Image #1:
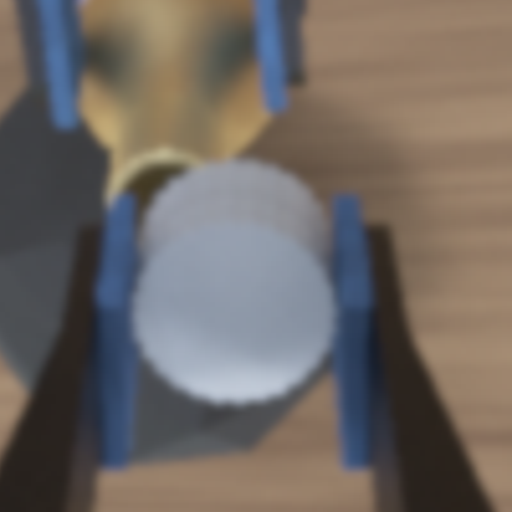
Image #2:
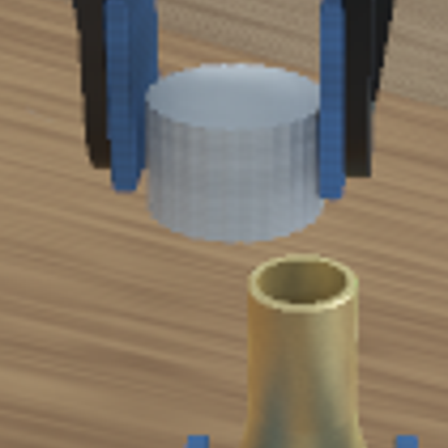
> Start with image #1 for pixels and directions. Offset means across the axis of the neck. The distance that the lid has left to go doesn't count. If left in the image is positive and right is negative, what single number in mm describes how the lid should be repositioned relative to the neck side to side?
+6.7 mm
